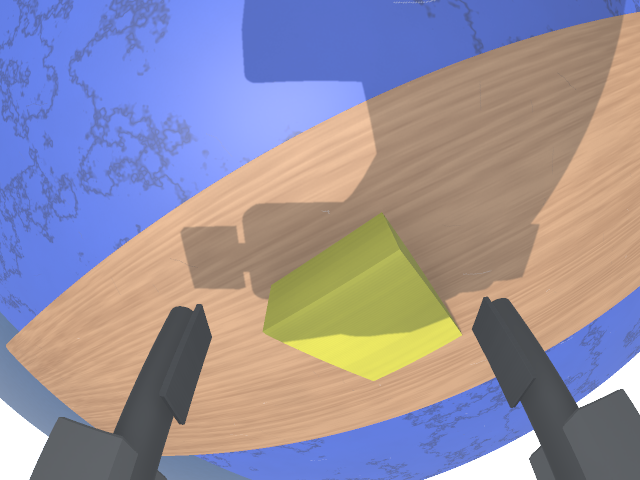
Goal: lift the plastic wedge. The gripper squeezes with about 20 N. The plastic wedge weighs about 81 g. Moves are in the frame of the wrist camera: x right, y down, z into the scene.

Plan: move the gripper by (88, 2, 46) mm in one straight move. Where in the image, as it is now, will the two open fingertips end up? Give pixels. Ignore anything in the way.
(413, 300) and (557, 287)

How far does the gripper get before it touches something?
About 22 mm
